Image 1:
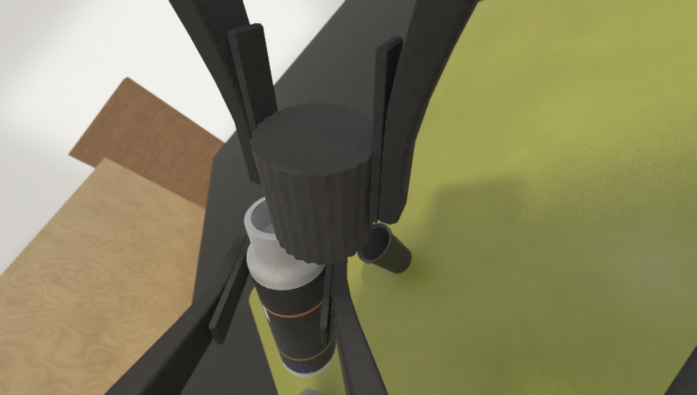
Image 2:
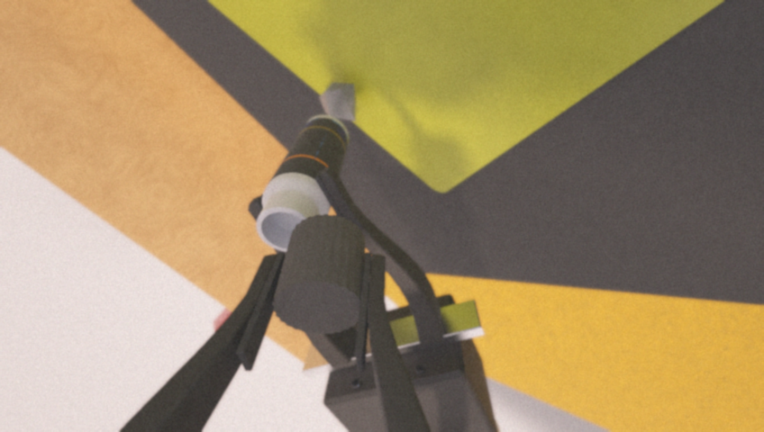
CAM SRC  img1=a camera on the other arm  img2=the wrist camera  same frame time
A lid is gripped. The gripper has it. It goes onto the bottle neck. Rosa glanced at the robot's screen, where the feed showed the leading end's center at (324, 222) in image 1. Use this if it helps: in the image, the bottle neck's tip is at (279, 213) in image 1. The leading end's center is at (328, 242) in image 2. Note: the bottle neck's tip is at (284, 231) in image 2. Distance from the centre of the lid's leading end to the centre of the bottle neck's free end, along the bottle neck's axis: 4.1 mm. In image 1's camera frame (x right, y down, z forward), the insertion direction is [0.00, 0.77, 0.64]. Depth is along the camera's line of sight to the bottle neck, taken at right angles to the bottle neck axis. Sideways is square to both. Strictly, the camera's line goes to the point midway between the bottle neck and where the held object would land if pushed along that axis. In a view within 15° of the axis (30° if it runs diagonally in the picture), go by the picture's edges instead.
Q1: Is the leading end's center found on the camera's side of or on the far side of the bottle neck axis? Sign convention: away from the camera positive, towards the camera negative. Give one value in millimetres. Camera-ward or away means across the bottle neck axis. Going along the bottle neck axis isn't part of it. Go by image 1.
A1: -11.3
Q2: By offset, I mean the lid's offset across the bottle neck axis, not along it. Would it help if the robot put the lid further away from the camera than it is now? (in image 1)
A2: Yes
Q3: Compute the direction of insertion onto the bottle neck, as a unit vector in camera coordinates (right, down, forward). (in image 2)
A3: [0.01, -0.58, 0.82]
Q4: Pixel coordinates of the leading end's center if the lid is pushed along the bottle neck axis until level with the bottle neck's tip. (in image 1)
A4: (325, 233)
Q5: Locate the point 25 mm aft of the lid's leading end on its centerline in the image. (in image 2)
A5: (320, 301)
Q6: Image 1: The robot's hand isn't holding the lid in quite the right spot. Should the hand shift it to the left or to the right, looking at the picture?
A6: It should shift it to the left.
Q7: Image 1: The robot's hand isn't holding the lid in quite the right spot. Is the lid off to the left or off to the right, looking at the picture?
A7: It's off to the right.
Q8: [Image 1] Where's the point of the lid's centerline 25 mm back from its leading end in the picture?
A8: (317, 145)
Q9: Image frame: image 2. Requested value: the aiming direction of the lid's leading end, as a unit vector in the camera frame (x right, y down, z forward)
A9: [-0.04, -0.64, 0.77]
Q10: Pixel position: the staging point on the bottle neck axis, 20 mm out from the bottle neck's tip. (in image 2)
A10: (267, 270)
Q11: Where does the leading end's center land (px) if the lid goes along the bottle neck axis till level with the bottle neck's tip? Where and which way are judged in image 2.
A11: (330, 235)
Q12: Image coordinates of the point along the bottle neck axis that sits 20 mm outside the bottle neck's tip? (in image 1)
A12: (267, 155)
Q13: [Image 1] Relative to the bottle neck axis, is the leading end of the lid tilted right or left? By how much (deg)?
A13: Right, 0.5°
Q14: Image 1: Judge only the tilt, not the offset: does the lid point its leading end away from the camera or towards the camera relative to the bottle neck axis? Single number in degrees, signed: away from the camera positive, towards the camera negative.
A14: 5.6
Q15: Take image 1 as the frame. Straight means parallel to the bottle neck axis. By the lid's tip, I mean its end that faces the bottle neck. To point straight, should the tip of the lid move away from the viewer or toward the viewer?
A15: toward
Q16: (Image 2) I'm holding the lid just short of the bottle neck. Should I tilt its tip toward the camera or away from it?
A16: Away from the camera.
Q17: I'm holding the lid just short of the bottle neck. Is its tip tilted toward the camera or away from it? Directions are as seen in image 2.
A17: Toward the camera.
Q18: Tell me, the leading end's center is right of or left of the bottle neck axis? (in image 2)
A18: Right
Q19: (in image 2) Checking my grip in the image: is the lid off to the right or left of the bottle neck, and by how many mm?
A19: Right, 15.7 mm
